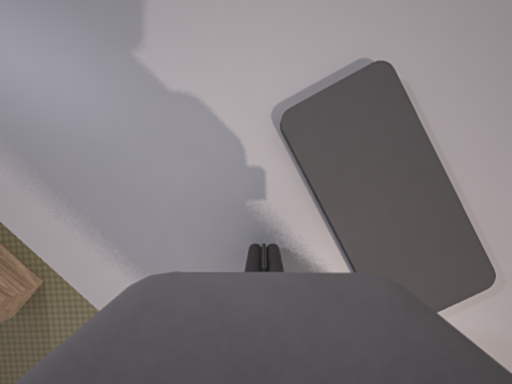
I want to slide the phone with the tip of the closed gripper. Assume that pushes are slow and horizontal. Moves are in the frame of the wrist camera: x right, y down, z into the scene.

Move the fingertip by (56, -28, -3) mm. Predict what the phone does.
It slides along with almost no turn.

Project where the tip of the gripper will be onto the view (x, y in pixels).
(360, 212)

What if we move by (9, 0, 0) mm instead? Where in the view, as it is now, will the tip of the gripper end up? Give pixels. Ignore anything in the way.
(278, 258)

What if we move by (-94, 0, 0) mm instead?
(106, 258)
